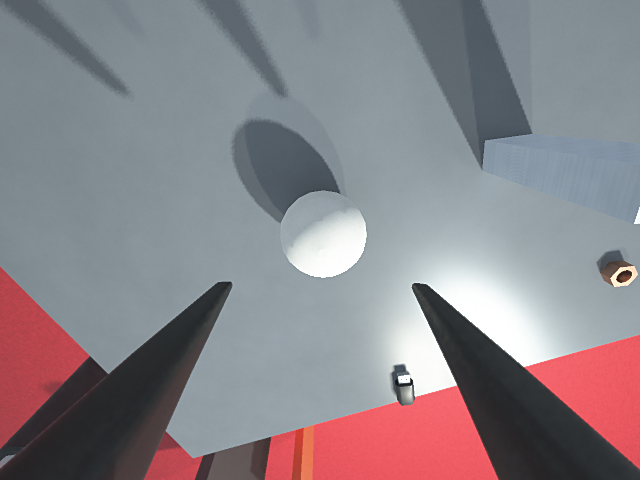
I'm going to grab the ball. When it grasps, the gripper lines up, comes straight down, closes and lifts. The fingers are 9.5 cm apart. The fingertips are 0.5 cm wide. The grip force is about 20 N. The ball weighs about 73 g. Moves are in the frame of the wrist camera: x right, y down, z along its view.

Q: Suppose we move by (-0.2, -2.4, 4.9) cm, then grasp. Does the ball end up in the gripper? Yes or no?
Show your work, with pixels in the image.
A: Open fingertips: (251, 239) and (386, 240)
Their height above the table: 3.8 cm
Way in: clear.
The fingers overlap it by 2.4 cm from their tips.
Width at the pads: 5.9 cm
Once gripped, the pads press on it about 15° from head-on.
Weight: about 73 g
Center of mass: (323, 234), 0.2 cm horizontally from the middle of where it's gripped
The pads can hold that.
Answer: Yes

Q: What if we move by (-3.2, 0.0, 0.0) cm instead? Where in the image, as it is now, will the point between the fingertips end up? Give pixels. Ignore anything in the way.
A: (260, 285)

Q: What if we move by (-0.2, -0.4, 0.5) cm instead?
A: (317, 276)

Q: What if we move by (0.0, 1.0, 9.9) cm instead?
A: (321, 278)

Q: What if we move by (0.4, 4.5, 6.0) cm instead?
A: (326, 334)
